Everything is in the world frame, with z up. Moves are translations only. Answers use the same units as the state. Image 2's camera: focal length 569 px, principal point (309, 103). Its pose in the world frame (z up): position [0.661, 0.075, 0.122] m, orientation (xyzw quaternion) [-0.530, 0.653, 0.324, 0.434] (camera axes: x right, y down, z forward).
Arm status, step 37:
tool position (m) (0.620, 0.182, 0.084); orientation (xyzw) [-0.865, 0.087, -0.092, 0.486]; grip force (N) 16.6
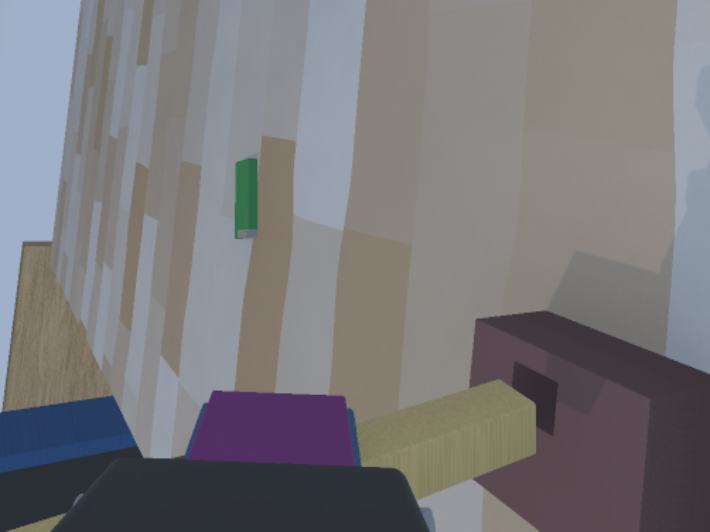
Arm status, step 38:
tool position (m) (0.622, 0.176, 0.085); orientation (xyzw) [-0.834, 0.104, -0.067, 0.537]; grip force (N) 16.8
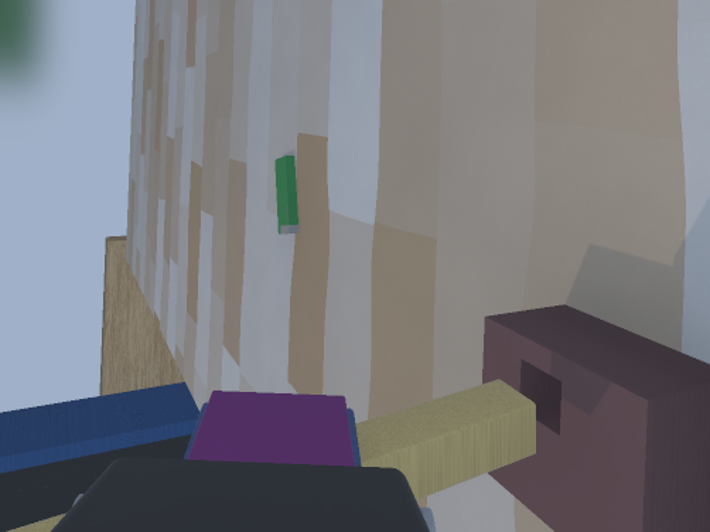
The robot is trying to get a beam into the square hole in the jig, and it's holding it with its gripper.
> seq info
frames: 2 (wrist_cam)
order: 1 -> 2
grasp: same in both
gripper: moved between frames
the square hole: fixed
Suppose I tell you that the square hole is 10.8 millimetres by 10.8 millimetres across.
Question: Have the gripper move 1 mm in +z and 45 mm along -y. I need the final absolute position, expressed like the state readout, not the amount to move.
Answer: (0.622, 0.131, 0.086)
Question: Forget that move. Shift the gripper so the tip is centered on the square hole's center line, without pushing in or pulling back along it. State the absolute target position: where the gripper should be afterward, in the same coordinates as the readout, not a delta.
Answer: (0.623, 0.180, 0.085)
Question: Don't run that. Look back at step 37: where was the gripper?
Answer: (0.620, 0.182, 0.084)
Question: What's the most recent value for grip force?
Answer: 16.8 N
